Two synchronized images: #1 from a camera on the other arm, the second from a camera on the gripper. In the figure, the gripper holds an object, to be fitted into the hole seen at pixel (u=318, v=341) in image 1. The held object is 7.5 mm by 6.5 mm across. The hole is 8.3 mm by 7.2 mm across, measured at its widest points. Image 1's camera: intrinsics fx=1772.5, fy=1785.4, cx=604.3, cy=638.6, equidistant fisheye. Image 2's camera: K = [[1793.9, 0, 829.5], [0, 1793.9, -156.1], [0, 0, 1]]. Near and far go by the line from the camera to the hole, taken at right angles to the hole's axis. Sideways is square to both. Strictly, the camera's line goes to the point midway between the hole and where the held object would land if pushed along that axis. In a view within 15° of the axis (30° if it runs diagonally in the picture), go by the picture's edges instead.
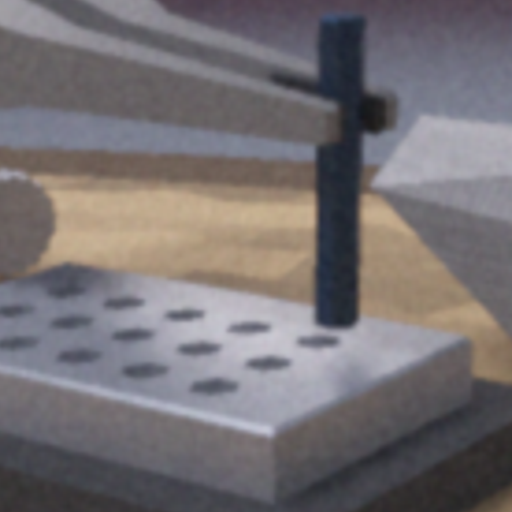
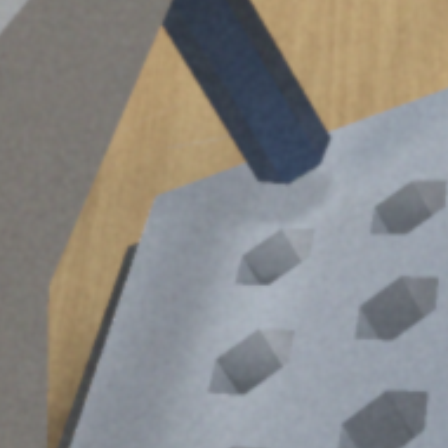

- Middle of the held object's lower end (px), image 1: (337, 325)
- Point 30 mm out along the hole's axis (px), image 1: (316, 157)
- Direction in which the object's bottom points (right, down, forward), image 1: [-0.06, 0.89, 0.44]
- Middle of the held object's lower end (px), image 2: (297, 163)
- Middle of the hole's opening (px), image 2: (275, 256)
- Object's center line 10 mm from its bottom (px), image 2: (246, 78)
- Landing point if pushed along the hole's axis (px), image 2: (319, 201)
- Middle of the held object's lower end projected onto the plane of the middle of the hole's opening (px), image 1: (337, 354)
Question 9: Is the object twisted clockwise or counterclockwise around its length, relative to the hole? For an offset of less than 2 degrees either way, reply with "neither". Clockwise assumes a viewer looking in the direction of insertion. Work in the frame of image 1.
Clockwise
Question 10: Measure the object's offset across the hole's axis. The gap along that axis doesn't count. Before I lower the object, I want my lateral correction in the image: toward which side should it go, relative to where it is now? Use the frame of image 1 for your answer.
The left.
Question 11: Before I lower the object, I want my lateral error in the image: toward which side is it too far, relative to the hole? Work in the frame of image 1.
The right.
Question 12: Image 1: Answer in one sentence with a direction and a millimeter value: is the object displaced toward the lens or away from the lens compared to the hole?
It is displaced 6.6 mm toward the lens.
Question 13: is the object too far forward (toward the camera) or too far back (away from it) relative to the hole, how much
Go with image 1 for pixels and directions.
too far forward, 6.6 mm
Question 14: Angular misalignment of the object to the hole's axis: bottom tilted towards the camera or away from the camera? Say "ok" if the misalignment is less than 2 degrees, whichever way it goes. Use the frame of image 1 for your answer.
ok
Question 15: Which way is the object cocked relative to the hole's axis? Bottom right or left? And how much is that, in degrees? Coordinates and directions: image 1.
1 degree left
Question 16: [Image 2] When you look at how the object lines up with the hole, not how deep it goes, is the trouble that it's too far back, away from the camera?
Yes
